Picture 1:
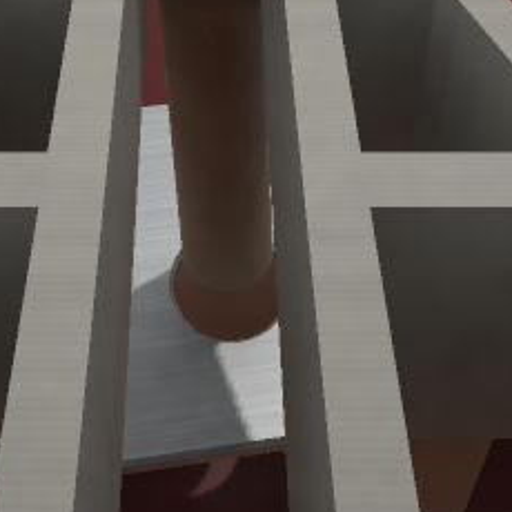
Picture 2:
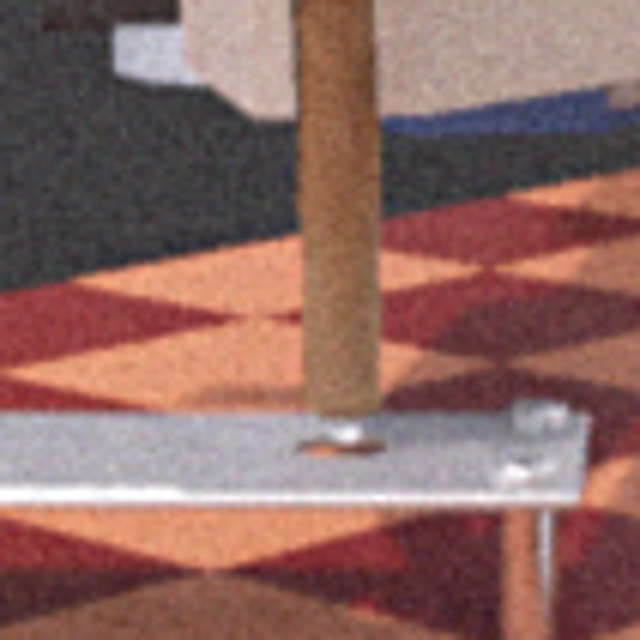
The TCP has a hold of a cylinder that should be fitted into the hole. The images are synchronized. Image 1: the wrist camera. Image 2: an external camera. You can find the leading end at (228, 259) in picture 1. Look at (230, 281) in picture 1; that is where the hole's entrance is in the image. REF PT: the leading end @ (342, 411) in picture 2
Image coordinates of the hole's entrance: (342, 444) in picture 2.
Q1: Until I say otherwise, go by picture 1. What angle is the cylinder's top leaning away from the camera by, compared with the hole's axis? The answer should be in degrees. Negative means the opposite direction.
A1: 6

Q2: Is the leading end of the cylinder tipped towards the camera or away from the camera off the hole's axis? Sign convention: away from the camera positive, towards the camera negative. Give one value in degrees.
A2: -6

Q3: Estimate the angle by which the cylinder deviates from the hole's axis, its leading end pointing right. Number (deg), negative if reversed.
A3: 2

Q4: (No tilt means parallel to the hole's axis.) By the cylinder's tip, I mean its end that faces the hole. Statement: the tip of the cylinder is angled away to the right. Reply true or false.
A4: true
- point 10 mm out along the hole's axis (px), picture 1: (229, 217)
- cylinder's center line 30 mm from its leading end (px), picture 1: (211, 6)
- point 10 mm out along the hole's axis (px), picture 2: (340, 352)
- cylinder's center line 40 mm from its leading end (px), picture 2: (338, 42)
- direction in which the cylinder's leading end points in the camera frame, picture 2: [0.02, 0.94, 0.34]
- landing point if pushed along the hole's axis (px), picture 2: (343, 444)
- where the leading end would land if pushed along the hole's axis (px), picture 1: (228, 281)

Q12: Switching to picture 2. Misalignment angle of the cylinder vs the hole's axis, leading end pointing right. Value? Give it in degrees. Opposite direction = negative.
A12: 0
